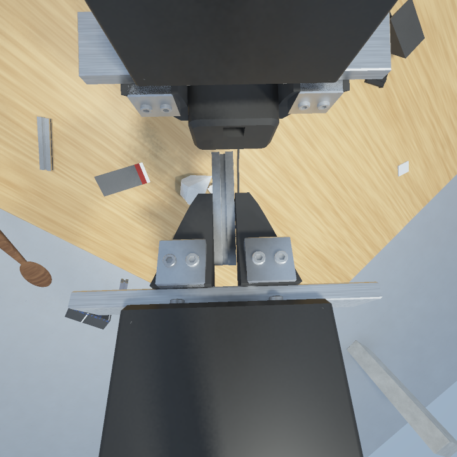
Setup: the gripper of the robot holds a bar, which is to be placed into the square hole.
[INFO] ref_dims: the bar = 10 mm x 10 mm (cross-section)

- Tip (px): [222, 155]
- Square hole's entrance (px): [233, 132]
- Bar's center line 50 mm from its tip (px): [225, 258]
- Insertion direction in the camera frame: [-0.03, -1.00, 0.05]
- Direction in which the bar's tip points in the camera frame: [-0.03, -1.00, 0.05]
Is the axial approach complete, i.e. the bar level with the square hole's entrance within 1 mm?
No
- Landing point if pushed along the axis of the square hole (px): [222, 132]
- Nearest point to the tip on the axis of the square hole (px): [234, 154]
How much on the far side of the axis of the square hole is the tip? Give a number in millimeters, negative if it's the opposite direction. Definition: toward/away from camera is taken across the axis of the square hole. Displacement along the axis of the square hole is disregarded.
0
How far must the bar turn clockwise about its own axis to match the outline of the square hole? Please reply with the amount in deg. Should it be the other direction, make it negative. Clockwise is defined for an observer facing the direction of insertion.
3.5
